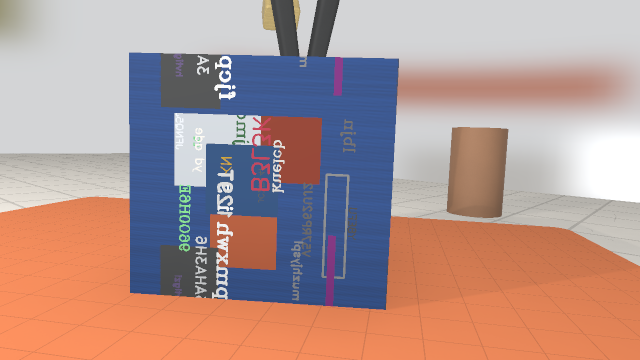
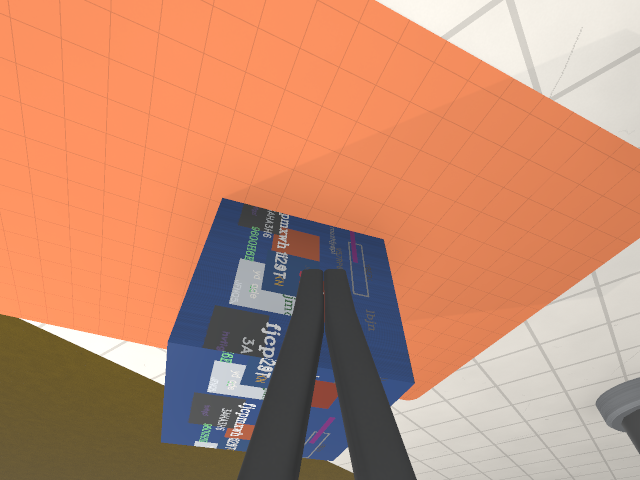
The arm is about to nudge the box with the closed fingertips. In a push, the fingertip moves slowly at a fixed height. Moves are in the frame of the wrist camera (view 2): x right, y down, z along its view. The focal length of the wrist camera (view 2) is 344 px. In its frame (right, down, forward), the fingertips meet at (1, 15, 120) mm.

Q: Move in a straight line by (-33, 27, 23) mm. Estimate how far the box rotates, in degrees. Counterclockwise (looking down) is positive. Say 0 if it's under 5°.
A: 15

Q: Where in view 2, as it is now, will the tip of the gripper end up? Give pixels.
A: (244, 340)

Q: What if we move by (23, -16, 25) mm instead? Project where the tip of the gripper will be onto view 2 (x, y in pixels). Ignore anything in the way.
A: (377, 237)

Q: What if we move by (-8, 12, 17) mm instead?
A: (302, 308)

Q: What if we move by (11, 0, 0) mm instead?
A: (354, 282)

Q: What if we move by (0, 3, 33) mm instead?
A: (323, 281)
